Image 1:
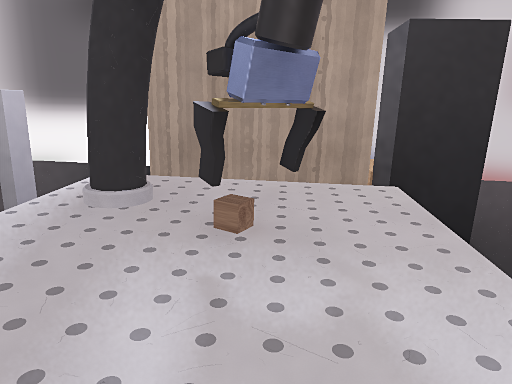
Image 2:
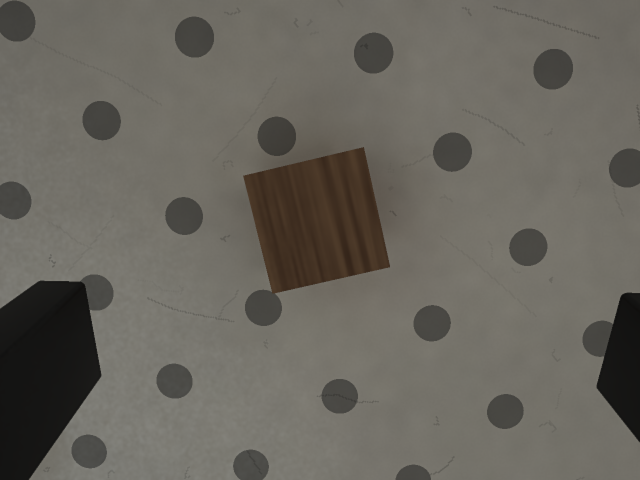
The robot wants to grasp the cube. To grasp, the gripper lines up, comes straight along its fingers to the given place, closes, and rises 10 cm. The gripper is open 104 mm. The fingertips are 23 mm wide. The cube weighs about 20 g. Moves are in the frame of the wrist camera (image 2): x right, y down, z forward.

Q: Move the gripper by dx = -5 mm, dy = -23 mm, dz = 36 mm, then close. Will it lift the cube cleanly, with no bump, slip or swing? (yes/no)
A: yes

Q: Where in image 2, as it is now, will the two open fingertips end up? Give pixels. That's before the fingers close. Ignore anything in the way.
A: (137, 224) and (514, 231)
